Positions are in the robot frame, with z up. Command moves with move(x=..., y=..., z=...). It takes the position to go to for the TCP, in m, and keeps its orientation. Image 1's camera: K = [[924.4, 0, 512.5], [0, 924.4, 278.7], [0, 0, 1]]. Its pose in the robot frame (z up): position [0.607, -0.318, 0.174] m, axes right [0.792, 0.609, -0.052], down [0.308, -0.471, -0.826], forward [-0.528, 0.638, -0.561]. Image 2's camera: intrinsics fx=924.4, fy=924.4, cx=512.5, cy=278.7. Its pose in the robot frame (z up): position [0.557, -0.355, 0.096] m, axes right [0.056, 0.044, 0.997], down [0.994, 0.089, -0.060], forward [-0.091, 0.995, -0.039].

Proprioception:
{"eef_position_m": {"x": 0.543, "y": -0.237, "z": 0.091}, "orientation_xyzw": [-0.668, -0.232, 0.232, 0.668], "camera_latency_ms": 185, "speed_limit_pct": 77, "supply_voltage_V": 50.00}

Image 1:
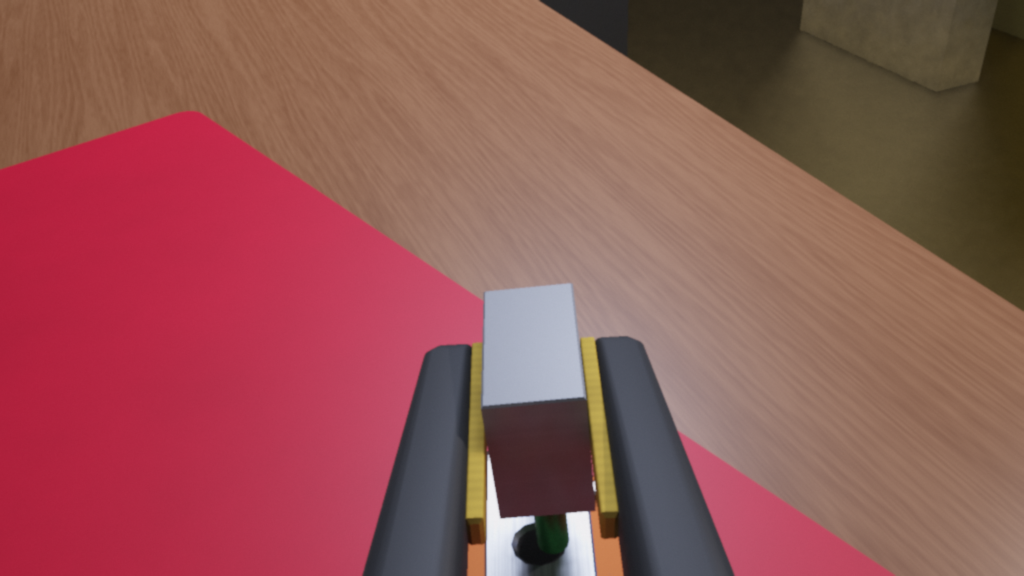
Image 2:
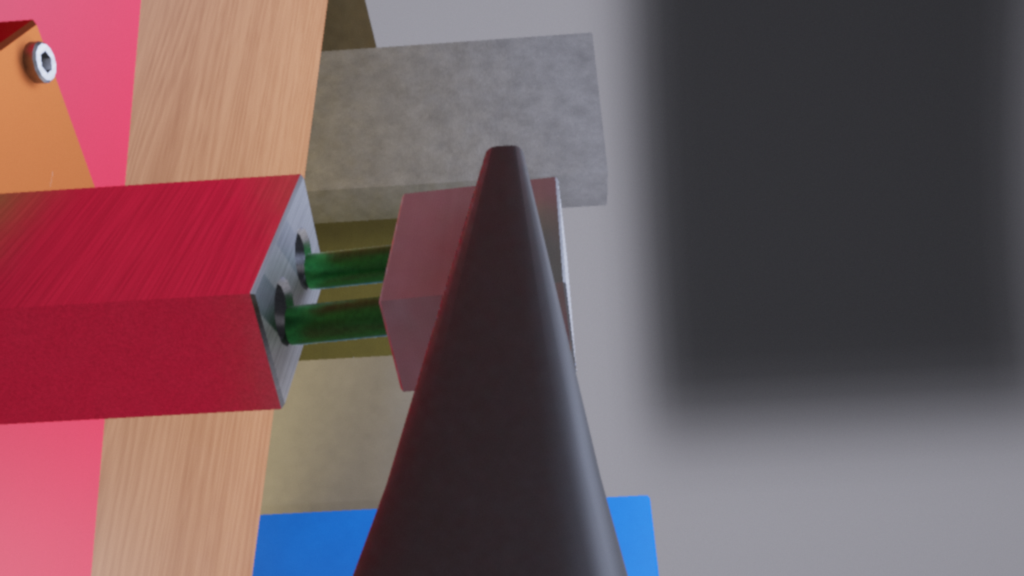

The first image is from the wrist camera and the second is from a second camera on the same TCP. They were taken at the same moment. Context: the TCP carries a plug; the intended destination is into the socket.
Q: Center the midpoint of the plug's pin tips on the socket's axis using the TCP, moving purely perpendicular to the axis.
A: move(x=0.541, y=-0.238, z=0.091)
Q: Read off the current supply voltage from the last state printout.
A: 50.00 V
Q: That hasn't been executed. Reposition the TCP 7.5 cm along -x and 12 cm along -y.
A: move(x=0.468, y=-0.357, z=0.091)
